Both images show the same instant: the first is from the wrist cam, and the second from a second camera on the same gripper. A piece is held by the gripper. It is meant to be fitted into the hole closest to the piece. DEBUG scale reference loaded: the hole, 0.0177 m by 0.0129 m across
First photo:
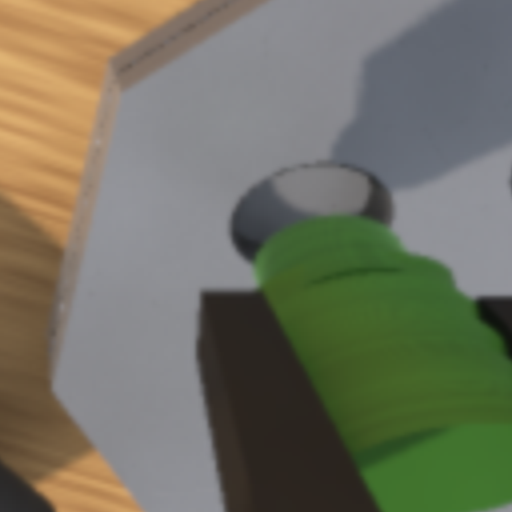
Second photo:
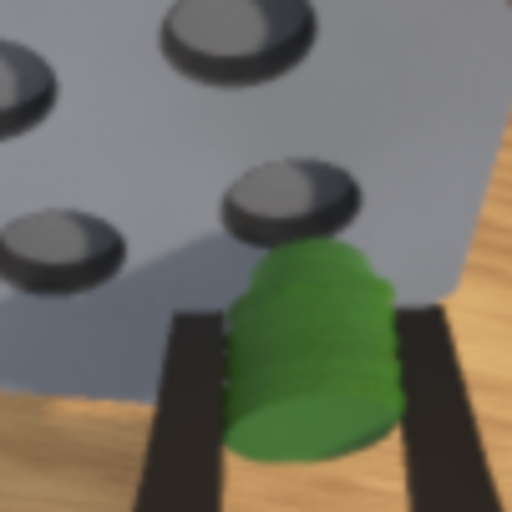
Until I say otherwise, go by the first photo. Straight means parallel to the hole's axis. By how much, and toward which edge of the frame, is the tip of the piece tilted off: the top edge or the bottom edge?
6° toward the top edge
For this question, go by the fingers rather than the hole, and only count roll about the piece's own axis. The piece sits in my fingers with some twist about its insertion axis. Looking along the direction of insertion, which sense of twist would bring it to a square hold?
Clockwise
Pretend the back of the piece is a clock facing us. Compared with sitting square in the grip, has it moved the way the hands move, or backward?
It has moved backward, 11°.
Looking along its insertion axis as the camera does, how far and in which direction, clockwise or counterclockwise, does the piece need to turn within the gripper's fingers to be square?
It needs to turn 11° clockwise in the fingers.
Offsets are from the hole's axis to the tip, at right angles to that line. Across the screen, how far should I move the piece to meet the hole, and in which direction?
2 mm to the right
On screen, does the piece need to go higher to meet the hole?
No
